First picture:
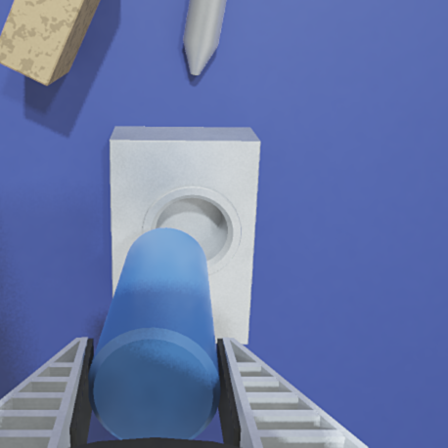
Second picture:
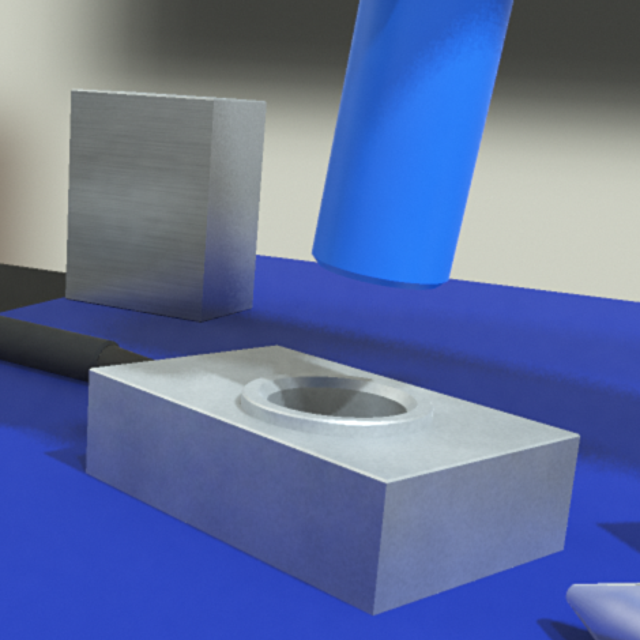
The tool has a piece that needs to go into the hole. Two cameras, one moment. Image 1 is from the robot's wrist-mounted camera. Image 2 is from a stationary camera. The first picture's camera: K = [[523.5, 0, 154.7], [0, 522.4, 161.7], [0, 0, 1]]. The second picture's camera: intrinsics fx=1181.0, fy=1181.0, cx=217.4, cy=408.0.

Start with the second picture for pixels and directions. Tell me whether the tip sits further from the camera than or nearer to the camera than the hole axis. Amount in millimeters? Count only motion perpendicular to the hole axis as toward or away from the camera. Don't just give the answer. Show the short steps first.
The second picture: tip at (378, 273), hole at (337, 395)
The first picture: tip at (166, 265), hole at (191, 233)
Let g be the gap along the axis, d the offset away from the second picture's camera, and s the offset to the right in the second picture
s ≈ 6.2 mm
In the second picture it looks 26.9 mm out along the axis: 0.97 g + 0.24 d = 26.9
In the first picture it looks -10.6 mm across the axis (right is positive): -0.82 d - 0.57 s = -10.6
Solving: g = 25.6 mm, d = 8.6 mm
Answer: Further, 8.6 mm
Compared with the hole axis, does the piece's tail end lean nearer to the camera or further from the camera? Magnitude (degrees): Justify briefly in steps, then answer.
If it were straight, the piece would be seen about 82° from end-on
It's seen about 80° from end-on
Its tail end leans 82 - 80 = 2° nearer to the camera, so its tip points further from the camera
Answer: Nearer, 2°
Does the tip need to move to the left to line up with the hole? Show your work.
Tip at (378, 273), hole at (337, 395)
Gap along the axis ≈ 25.6 mm
Pushed straight in, it lands at (366, 388)
Its miss has a component of 29.0 px to the right
Scale that way ≈ 4.65 px/mm
Offset = 29.0 / 4.65 = 6.2 mm
Answer: Yes
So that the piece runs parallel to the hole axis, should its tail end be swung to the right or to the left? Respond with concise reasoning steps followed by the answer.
Tip at (378, 273)
50 mm back along its center line: (429, 30)
If it were straight, that would be at (401, 28)
The difference has a component of 27.4 px to the right
At about 5.01 px/mm, that's 27.4 / 5.01 = 5.5 mm
Its tail end leans asin(5.5 / 50) = 6° that way, so its tip points to the left
Answer: Left
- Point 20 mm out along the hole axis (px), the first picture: (194, 255)
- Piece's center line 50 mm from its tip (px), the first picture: (159, 333)
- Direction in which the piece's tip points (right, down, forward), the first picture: [0.06, -0.17, 0.98]
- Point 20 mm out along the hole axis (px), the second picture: (345, 303)
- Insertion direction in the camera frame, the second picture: [-0.06, 0.96, 0.26]
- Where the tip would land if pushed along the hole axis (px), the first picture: (166, 236)
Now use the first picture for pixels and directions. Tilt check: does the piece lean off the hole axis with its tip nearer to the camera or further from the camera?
Further
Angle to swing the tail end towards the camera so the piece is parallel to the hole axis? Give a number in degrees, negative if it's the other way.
-6
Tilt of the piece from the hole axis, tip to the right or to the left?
Right
